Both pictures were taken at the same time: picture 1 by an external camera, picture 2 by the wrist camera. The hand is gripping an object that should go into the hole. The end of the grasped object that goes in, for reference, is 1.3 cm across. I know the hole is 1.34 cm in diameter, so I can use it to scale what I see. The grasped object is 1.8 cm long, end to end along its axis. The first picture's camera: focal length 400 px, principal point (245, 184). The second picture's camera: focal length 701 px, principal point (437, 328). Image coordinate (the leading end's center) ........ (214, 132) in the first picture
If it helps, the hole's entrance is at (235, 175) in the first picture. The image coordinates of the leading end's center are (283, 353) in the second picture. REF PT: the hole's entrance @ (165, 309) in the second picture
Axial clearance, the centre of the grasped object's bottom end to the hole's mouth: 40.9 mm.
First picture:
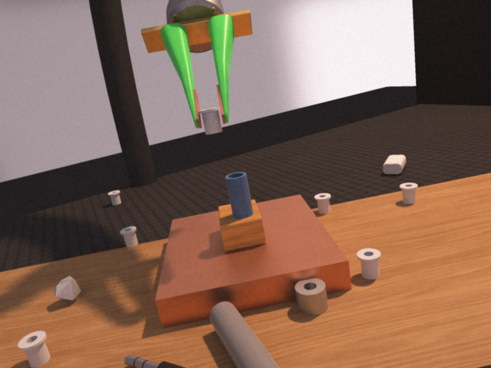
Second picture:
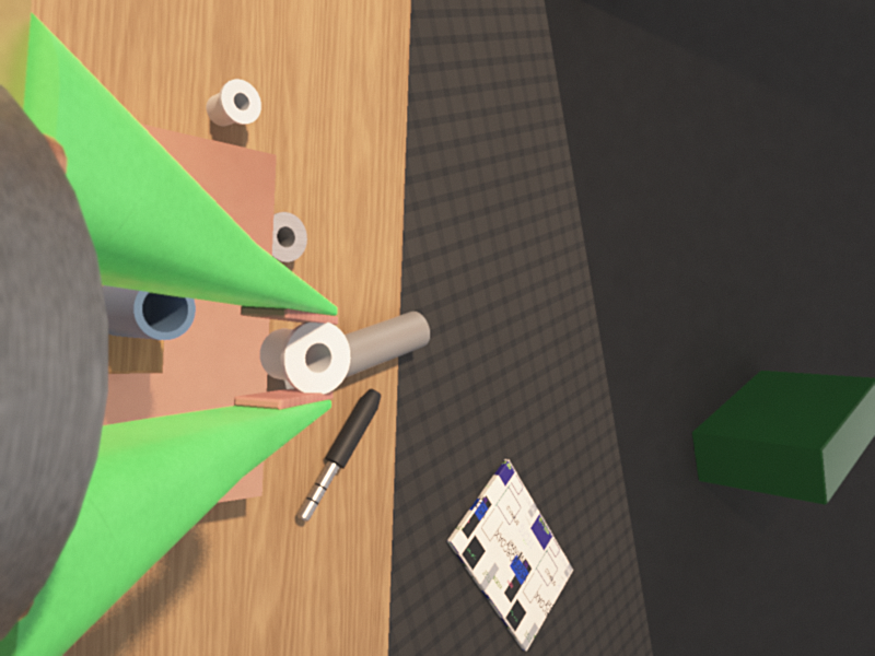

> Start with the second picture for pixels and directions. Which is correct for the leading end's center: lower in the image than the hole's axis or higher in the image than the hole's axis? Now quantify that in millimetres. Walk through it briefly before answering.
Leading end at (283, 353), hole at (165, 309)
Gap along the axis ≈ 40.9 mm
Pushed straight in, it lands at (210, 347)
Its miss has a component of 35.2 px toward the bottom of the picture
Scale that way ≈ 3.41 px/mm
Offset = 35.2 / 3.41 = 10.3 mm
Final answer: lower, 10.3 mm
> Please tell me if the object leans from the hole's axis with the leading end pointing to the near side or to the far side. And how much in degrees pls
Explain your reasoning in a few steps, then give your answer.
If it were straight, the object would be seen about 31° from end-on
It's seen about 27° from end-on
Its rear end leans 31 - 27 = 4° to the near side, so its leading end points to the far side
Final answer: far side, 4°
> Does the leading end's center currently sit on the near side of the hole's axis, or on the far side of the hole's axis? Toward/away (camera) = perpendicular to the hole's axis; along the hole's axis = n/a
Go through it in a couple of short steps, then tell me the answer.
The second picture: leading end at (283, 353), hole at (165, 309)
The first picture: leading end at (214, 132), hole at (235, 175)
Let g be the gap along the axis, d the offset away from the second picture's camera, and s the offset downward in the second picture
s ≈ 10.3 mm
In the second picture it looks 28.3 mm out along the axis: 0.38 g + 0.92 d - 0.06 s = 28.3
In the first picture it looks 35.4 mm out along the axis: 0.96 g - 0.27 d = 35.4
Solving: g = 41.0 mm, d = 14.5 mm
Final answer: far side
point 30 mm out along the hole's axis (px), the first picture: (229, 140)
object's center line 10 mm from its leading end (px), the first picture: (211, 119)
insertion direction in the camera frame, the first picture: [0.17, 0.94, 0.30]
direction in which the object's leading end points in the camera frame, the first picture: [0.18, 0.96, 0.22]
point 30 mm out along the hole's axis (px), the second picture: (213, 309)
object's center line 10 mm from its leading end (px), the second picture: (301, 356)
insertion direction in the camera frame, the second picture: [-0.69, -0.02, 0.72]
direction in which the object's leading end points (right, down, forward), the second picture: [-0.63, -0.02, 0.78]
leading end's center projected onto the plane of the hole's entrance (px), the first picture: (223, 182)
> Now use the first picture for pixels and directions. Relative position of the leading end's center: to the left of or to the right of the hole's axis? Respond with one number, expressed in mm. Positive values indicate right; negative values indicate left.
-10.6
